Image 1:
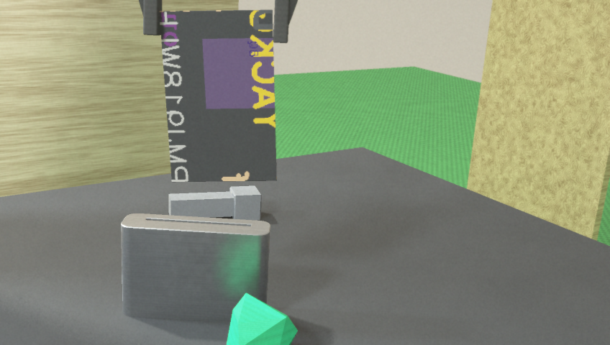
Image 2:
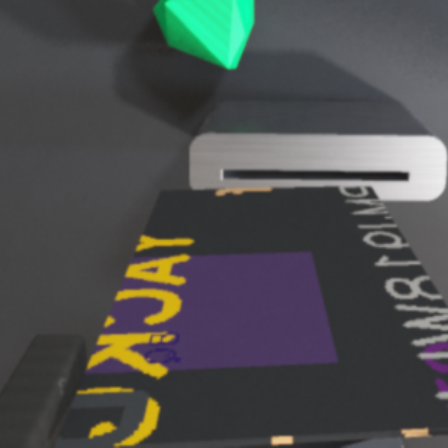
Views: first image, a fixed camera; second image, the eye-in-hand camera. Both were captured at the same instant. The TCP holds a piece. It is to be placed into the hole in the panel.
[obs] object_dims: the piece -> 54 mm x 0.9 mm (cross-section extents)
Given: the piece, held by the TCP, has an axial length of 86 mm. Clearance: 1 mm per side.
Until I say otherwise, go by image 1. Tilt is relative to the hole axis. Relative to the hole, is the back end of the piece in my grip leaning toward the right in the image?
No
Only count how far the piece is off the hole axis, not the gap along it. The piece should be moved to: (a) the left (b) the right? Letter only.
a
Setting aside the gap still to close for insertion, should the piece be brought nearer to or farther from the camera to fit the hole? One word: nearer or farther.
farther
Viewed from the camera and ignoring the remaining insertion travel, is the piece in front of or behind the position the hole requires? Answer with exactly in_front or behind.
in_front
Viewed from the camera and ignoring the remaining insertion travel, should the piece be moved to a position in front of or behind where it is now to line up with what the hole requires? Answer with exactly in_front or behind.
behind
